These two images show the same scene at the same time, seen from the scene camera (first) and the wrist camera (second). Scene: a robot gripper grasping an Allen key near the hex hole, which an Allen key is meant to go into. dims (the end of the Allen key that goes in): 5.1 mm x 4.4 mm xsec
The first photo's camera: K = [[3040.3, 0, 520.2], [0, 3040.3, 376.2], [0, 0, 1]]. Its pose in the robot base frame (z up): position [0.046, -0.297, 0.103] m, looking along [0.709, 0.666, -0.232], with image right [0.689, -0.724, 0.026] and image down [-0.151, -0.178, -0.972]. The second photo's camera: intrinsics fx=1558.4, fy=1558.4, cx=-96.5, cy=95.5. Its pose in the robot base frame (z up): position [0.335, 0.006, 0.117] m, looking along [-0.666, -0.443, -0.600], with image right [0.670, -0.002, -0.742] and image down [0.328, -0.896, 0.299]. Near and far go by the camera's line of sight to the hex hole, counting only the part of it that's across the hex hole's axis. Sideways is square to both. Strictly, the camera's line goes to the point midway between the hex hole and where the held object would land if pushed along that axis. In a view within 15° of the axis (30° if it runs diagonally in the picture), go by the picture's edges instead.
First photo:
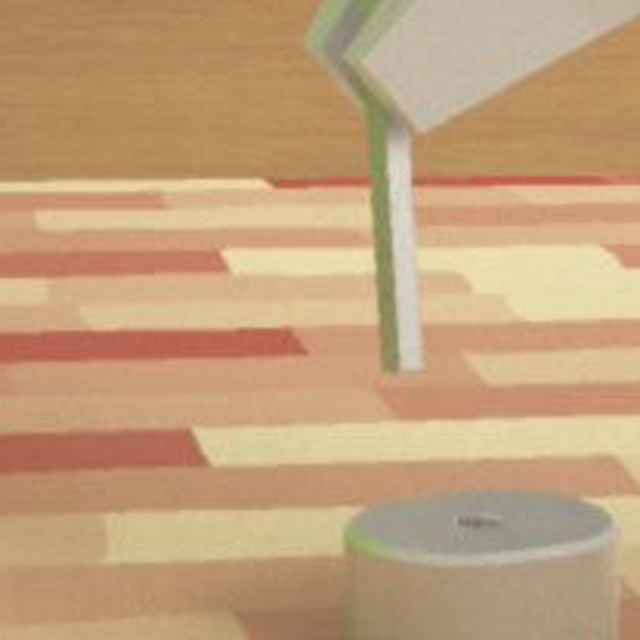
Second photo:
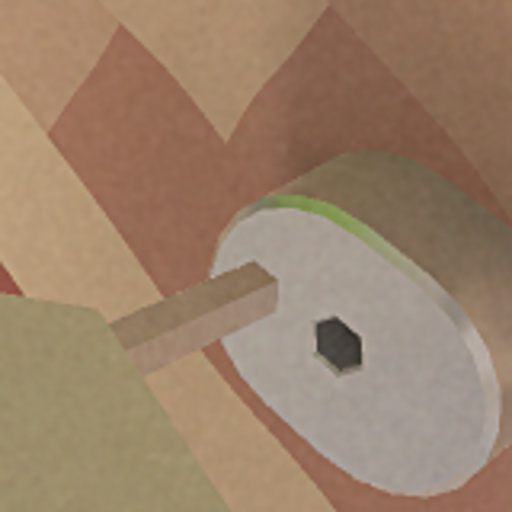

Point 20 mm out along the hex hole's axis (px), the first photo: [483, 341]
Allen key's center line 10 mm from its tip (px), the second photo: [187, 321]

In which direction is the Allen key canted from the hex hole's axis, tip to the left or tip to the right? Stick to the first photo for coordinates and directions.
Right

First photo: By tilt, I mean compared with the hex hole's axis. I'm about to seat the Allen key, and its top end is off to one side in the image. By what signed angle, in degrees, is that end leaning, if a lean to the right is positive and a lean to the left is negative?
-5°
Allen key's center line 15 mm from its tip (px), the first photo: [394, 235]
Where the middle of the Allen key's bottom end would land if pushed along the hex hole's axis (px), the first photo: [400, 496]
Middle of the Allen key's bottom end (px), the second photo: [255, 289]

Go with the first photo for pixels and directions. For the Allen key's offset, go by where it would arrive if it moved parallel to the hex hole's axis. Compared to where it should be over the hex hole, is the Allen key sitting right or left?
left

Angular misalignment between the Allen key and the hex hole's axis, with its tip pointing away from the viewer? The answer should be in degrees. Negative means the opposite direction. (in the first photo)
-10

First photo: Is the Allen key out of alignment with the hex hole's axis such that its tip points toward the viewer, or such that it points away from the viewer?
Toward
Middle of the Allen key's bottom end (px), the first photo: [402, 371]

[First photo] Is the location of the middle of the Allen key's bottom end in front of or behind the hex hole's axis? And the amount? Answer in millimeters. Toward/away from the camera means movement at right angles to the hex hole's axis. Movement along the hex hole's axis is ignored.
9.0 mm behind
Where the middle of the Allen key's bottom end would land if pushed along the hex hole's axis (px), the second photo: [356, 227]
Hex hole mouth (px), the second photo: [336, 345]
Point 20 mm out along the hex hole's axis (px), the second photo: [196, 441]

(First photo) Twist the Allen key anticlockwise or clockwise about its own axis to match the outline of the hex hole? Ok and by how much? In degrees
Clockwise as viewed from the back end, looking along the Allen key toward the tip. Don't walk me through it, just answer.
1° anticlockwise
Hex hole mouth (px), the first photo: [479, 520]
